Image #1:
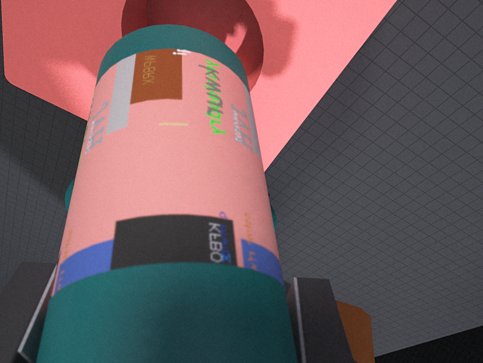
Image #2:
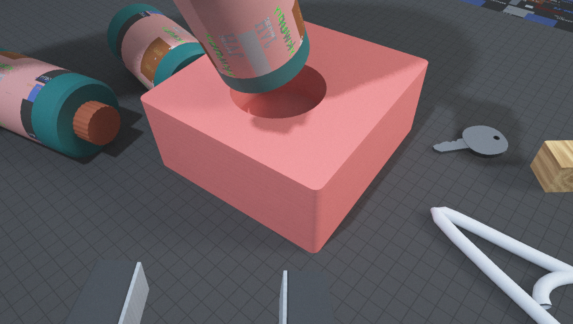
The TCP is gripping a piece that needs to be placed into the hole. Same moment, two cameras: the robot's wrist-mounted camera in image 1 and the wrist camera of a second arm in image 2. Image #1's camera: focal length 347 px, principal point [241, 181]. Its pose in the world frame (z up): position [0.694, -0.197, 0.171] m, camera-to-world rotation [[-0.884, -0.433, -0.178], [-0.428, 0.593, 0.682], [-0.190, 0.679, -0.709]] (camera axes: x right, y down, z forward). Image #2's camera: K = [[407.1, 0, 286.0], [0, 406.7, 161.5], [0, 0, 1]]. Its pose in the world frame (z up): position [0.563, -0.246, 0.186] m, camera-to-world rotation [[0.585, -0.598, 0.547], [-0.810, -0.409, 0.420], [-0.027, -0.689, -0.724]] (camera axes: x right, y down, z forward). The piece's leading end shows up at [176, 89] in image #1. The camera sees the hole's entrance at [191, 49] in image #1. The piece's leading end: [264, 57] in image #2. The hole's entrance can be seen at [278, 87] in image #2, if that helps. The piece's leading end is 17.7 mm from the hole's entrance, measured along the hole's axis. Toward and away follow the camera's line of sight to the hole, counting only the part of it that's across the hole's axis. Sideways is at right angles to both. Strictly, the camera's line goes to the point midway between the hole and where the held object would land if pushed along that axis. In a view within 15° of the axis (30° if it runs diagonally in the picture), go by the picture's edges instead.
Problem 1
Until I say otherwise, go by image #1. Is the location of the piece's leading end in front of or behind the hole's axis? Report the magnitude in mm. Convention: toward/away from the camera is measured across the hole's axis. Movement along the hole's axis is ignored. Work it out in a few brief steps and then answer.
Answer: Image #1: leading end at [176, 89], hole at [191, 49]
Image #2: leading end at [264, 57], hole at [278, 87]
Let g be the gap along the axis, d the offset away from image #1's camera, and s the offset to the right in image #1
s ≈ 3.4 mm
In image #1 it looks 13.9 mm out along the axis: 0.49 g + 0.87 d - 0.02 s = 13.9
In image #2 it looks 15.7 mm out along the axis: 0.81 g + 0.44 d - 0.38 s = 15.7
Solving: g = 17.7 mm, d = 6.1 mm
Answer: Behind, 6.1 mm
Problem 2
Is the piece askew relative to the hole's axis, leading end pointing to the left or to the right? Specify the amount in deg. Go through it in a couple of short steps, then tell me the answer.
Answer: Leading end at [176, 89]
50 mm back along its center line: [175, 215]
If it were straight, that would be at [109, 191]
The difference has a component of 68.6 px to the right
At about 4.03 px/mm, that's 68.6 / 4.03 = 17.0 mm
Its rear end leans asin(17.0 / 50) = 20° that way, so its leading end points to the left
Answer: Left, 20°
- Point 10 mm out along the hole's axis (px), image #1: [183, 61]
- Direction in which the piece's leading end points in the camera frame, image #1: [-0.10, -0.81, 0.58]
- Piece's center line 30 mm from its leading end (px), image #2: [244, 13]
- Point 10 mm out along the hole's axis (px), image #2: [277, 71]
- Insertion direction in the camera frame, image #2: [0.03, 0.69, 0.72]
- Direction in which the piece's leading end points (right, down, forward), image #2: [0.26, 0.46, 0.85]
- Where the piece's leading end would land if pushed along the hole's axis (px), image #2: [266, 85]
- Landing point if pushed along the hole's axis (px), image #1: [191, 66]
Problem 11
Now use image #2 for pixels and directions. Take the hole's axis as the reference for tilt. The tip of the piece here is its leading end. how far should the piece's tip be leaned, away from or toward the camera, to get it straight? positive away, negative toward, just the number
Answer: -14°
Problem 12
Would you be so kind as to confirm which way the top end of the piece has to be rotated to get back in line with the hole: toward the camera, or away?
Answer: Away
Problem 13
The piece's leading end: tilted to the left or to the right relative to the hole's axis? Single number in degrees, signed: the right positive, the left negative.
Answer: 14
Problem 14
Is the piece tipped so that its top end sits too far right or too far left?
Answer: left
